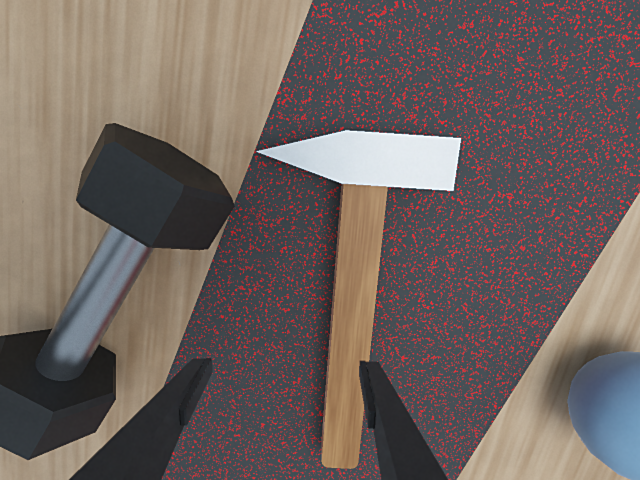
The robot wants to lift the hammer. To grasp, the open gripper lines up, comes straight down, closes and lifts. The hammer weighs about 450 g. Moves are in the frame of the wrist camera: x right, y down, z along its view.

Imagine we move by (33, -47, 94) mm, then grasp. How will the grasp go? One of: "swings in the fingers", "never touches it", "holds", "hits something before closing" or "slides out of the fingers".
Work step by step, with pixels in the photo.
Open fingertips: (317, 227) and (400, 228)
Their height above the table: 7 mm
Way in: clear.
The fingers overlap it by 12 mm from their tips.
Width at the pads: 22 mm
Once gripped, the pads press on it head-on.
Weight: about 450 g
Center of mass: (370, 179), 28 mm horizontally from the middle of where it's gripped
The pads can hold that.
Answer: holds
